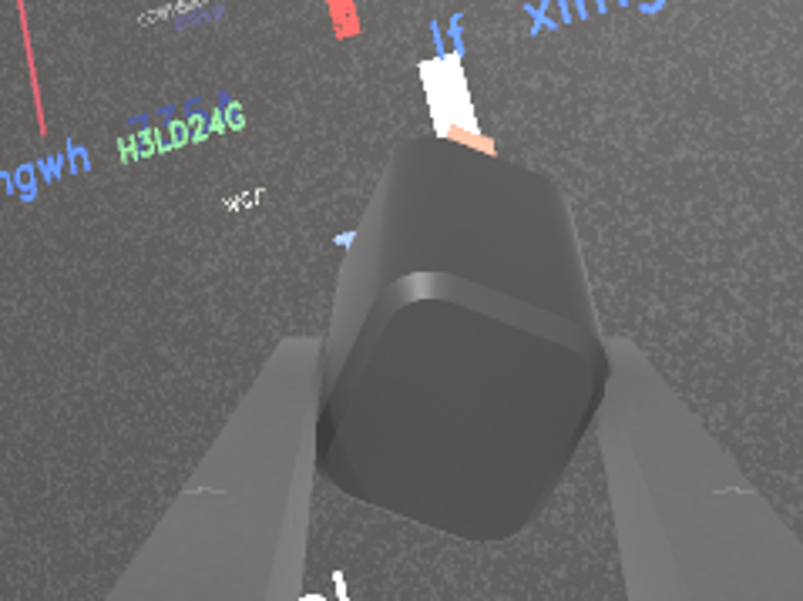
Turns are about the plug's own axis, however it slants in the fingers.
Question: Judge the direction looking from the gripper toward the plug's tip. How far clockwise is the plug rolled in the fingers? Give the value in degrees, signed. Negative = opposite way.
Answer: 23
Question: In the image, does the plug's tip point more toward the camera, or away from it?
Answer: Away
